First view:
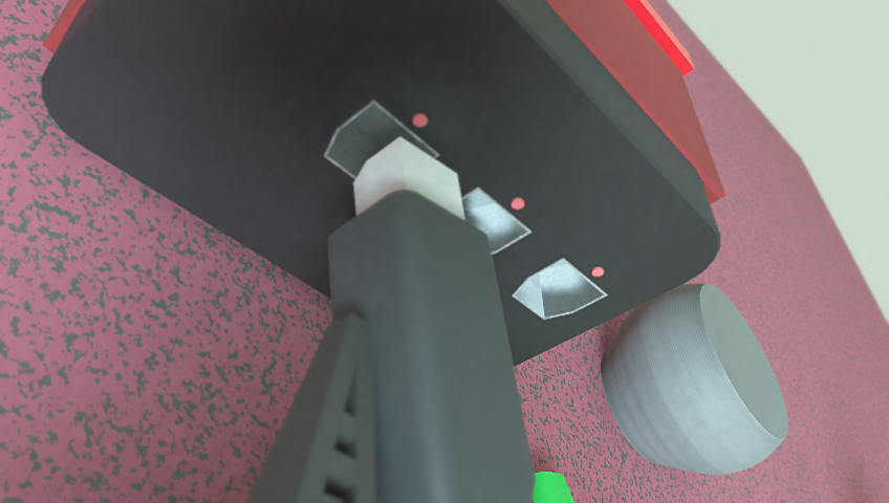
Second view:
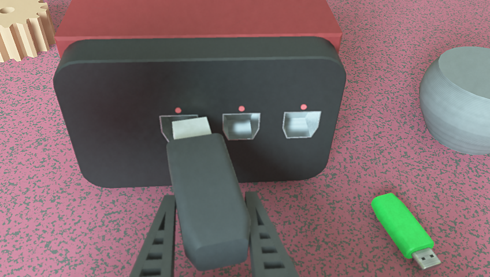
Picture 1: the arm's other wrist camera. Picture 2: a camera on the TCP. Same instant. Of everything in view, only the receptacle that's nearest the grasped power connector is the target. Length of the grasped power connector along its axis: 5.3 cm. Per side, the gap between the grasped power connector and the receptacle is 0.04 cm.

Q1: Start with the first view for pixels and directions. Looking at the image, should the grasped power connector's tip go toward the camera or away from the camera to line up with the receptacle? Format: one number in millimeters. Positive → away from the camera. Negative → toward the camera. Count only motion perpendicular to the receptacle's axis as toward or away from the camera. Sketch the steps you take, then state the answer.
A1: The first view: tip at (401, 174), receptacle at (376, 151)
The second view: tip at (189, 130), receptacle at (179, 128)
Let g be the gap along the axis, d the offset away from the first view's camera, and s the offset to the right in the first view
s ≈ 3.8 mm
In the first view it looks 3.1 mm out along the axis: 0.65 g + 0.76 d - 0.02 s = 3.1
In the second view it looks 3.6 mm across the axis (right is positive): 0.75 d + 0.67 s = 3.6
Solving: g = 3.2 mm, d = 1.4 mm
Answer: -1.4
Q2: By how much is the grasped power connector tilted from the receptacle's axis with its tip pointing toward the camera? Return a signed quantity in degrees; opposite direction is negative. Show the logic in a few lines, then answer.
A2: Tip at (401, 174)
30 mm back along its center line: (424, 355)
If it were straight, that would be at (394, 340)
The difference has a component of 16.6 px away from the camera
At about 4.72 px/mm, that's 16.6 / 4.72 = 3.5 mm
Its back end leans asin(3.5 / 30) = 7° that way, so its tip points toward the camera
Answer: 7
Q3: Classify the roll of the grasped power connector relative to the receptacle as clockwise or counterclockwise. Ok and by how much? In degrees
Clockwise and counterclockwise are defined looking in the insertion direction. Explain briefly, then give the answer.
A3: Across its tip, its midline runs from (374, 193) to (429, 154)
Matched to the receptacle, that would run from (374, 193) to (429, 154)
So it's rolled about 0°
Answer: 0°
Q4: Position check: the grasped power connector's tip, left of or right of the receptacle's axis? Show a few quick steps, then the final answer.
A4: Tip at (401, 174), receptacle at (376, 151)
Gap along the axis ≈ 3.1 mm
Pushed straight in, it lands at (401, 160)
Its miss has a component of 25.4 px right
Scale that way ≈ 6.73 px/mm
Offset = 25.4 / 6.73 = 3.8 mm
Answer: Right
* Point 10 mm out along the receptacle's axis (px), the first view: (373, 198)
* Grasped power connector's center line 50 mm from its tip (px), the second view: (219, 245)
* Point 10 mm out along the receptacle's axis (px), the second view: (179, 147)
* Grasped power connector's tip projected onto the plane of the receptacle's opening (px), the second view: (190, 125)
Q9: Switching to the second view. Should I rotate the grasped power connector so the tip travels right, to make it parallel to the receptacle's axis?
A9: Yes
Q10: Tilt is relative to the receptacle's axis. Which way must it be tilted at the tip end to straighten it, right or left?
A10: right
